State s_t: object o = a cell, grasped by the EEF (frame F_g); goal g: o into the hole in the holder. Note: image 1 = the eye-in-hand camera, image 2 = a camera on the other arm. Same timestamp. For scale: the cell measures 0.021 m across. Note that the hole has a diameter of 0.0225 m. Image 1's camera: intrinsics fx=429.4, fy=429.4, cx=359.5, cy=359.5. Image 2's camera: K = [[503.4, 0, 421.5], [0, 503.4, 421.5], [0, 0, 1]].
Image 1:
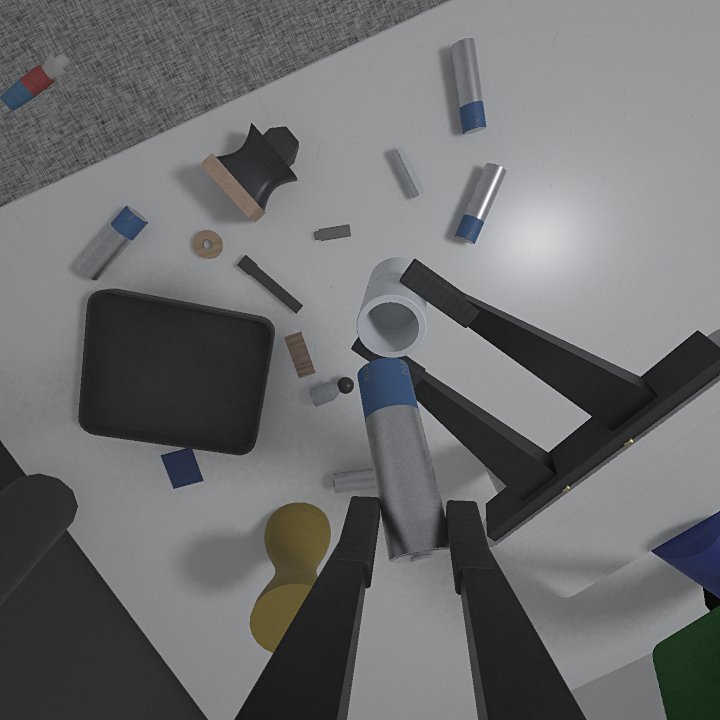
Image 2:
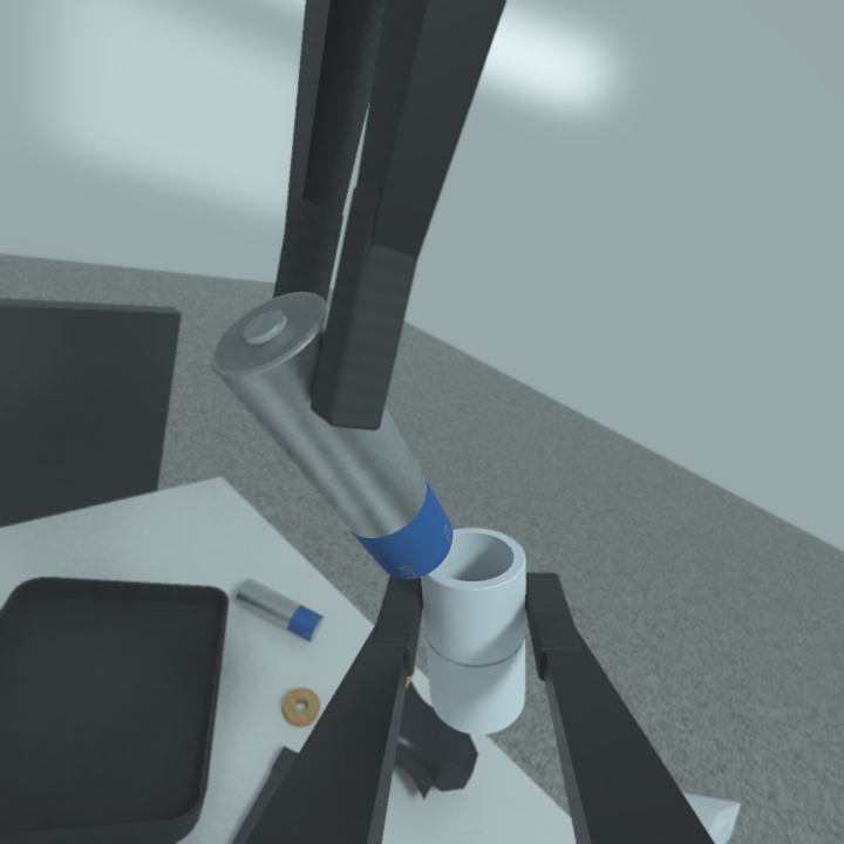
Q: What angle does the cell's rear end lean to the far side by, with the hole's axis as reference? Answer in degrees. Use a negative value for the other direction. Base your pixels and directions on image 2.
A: -27

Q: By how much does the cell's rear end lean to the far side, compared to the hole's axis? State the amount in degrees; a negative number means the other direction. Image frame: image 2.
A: -27

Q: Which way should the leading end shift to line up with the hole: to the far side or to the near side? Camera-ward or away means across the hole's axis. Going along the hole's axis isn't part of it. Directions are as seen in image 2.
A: far side

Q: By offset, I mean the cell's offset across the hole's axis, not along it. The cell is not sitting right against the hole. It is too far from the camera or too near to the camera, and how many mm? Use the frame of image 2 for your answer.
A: Too near to the camera, by 5.1 mm.

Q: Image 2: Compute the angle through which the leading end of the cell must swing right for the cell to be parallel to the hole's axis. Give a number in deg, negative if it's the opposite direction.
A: -16

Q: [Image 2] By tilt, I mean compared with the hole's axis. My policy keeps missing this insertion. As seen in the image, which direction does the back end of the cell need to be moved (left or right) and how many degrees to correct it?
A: Right, 16 degrees
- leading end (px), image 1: (382, 371)
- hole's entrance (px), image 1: (391, 327)
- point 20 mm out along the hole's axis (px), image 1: (387, 352)
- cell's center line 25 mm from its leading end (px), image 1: (394, 427)
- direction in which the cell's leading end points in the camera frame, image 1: [-0.15, -0.83, 0.54]
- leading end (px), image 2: (414, 541)
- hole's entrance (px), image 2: (471, 555)
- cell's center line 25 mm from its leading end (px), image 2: (376, 486)
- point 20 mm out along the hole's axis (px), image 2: (469, 489)
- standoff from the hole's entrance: 8.6 mm
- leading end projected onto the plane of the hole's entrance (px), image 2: (416, 569)
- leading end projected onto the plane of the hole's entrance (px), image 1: (384, 360)

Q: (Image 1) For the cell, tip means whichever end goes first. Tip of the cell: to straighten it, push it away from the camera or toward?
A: Away

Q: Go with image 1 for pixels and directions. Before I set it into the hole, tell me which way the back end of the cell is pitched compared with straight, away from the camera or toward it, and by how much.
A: Away from the camera by 26°
